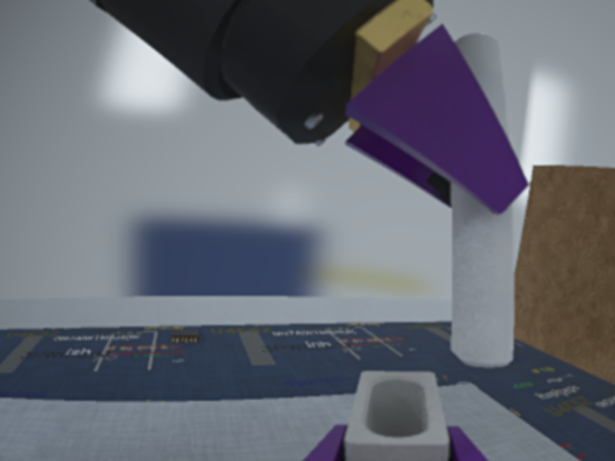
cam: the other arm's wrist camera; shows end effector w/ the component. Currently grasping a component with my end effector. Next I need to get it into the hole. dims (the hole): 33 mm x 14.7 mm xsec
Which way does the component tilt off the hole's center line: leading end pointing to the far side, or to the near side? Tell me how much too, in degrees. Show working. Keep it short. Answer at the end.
If it were straight, the component would be seen about 71° from end-on
It's seen about 81° from end-on
Its tail end leans 81 - 71 = 10° to the far side, so its leading end points to the near side
Answer: 10° to the near side
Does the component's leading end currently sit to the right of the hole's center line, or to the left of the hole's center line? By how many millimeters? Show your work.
Leading end at (479, 357), hole at (397, 401)
Gap along the axis ≈ 5.4 mm
Pushed straight in, it lands at (477, 374)
Its miss has a component of 77.9 px right
Scale that way ≈ 3.59 px/mm
Offset = 77.9 / 3.59 = 21.7 mm
Answer: 21.7 mm right
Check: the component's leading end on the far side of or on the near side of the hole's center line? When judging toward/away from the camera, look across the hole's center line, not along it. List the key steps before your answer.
Leading end at (479, 357), hole at (397, 401)
Gap along the axis ≈ 5.4 mm
Pushed straight in, it lands at (477, 374)
Its miss has a component of 31.0 px to the far side
Scale that way ≈ 1.46 px/mm
Offset = 31.0 / 1.46 = 21.2 mm
Answer: Far side
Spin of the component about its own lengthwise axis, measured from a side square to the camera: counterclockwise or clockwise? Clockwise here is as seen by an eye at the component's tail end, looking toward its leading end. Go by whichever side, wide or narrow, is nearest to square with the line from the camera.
Counterclockwise
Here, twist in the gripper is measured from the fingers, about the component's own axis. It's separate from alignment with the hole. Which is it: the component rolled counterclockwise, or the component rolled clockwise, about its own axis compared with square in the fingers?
Clockwise
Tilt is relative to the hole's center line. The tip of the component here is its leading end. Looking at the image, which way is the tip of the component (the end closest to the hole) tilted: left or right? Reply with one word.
right
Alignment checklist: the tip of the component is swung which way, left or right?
right
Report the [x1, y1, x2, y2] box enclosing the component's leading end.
[455, 350, 507, 367]
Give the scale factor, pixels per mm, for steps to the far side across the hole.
1.8
